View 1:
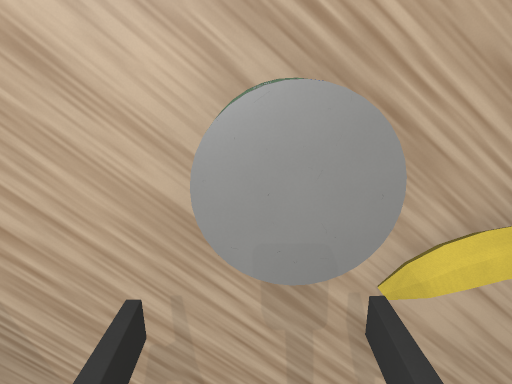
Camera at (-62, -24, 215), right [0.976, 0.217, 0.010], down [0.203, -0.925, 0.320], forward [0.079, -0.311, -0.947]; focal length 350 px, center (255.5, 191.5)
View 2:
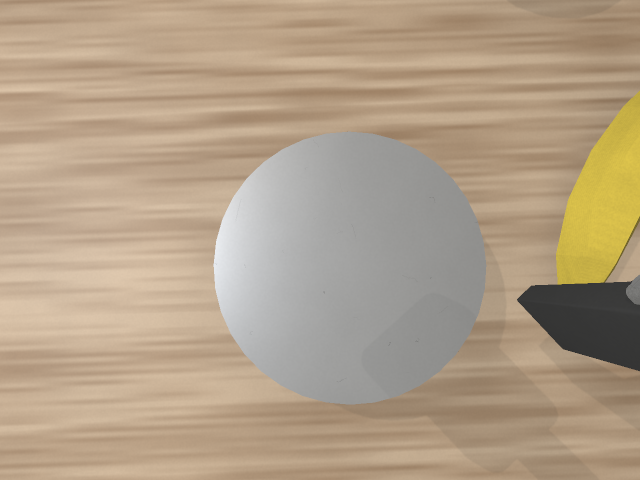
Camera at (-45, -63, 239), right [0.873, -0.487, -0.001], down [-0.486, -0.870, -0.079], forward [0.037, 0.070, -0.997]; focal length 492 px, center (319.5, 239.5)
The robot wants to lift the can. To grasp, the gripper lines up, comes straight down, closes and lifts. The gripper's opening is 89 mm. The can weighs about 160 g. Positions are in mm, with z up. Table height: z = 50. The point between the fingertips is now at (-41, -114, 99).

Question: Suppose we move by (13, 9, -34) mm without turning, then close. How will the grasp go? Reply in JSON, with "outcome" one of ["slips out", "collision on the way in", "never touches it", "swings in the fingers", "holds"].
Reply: {"outcome": "slips out"}
